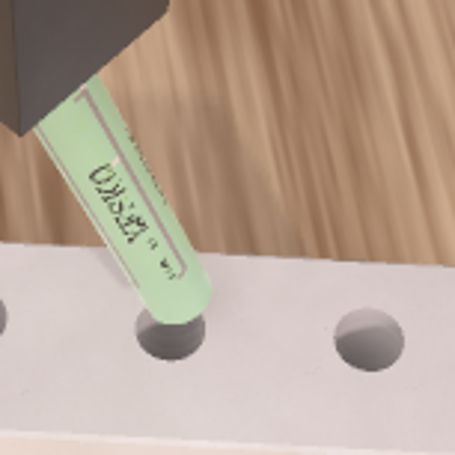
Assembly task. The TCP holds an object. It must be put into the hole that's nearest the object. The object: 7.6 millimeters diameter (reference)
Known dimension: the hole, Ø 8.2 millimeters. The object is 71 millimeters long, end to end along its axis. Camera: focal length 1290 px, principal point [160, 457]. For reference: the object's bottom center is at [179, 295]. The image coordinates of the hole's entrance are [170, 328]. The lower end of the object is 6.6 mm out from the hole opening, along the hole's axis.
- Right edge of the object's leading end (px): [212, 290]
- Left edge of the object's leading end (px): [147, 300]
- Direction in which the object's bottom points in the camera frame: [0.33, 0.44, 0.83]
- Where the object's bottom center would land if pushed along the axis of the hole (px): [177, 322]
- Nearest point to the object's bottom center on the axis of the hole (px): [171, 302]
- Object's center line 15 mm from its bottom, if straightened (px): [183, 224]
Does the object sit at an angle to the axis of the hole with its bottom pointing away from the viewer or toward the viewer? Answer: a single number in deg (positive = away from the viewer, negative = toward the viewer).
-6
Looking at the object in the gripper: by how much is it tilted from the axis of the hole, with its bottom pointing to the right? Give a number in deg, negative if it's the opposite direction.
21
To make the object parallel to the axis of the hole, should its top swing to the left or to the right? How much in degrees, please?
Right, 21°
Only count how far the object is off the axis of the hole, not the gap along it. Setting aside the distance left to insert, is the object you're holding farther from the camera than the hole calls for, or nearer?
Farther
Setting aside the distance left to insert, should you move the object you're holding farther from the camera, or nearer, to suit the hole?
Nearer
